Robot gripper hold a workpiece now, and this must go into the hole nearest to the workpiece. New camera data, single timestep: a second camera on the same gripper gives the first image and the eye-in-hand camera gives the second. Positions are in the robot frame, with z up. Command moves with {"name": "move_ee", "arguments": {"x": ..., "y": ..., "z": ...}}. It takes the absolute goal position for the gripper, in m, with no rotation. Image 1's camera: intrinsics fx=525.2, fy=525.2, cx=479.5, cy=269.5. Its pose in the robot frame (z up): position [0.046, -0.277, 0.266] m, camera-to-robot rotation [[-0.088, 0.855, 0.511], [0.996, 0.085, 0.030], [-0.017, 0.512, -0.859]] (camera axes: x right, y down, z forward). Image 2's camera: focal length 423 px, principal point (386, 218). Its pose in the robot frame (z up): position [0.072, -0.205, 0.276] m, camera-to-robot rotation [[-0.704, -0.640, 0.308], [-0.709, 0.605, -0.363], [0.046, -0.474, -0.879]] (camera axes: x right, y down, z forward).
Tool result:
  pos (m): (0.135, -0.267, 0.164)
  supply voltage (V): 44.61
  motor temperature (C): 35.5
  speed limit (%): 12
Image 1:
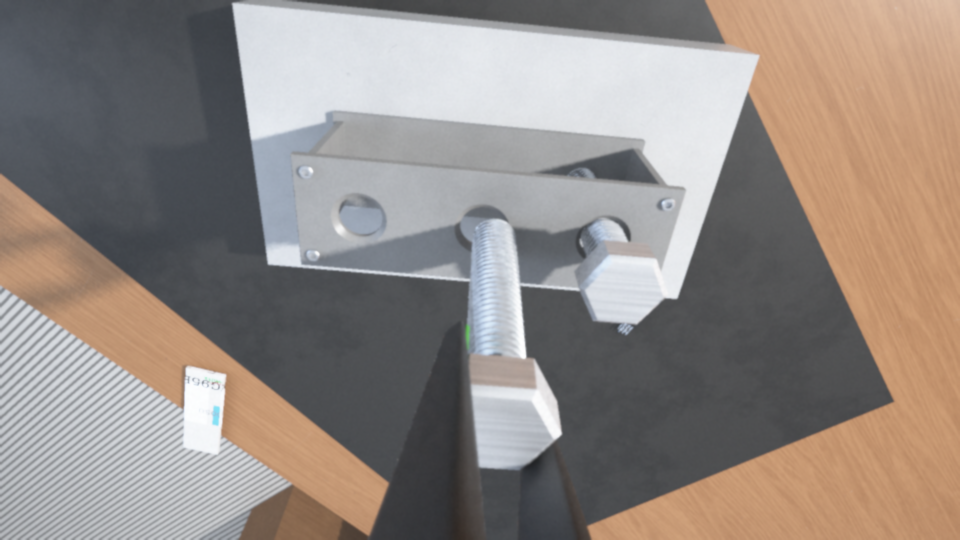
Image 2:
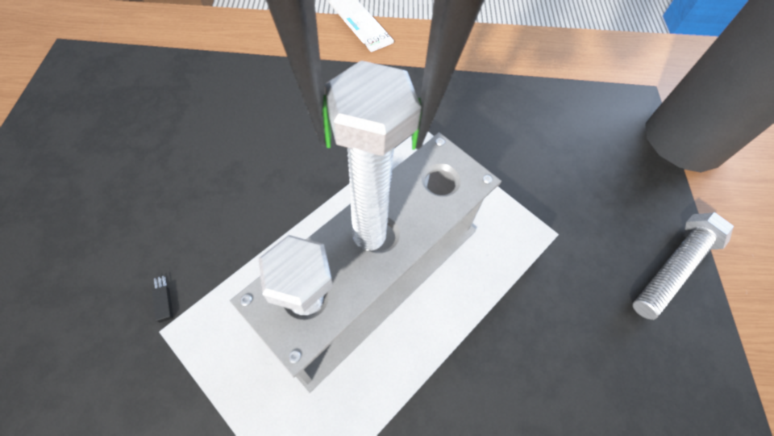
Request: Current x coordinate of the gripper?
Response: 0.135
